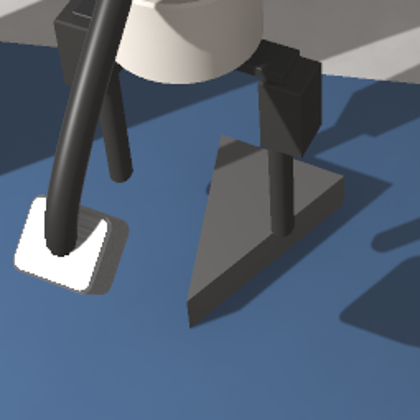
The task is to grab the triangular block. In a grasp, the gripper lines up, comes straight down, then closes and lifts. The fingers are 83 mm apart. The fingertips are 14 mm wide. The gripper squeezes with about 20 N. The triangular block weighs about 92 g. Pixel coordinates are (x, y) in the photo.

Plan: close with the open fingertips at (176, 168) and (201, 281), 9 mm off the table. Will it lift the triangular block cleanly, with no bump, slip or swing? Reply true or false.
false
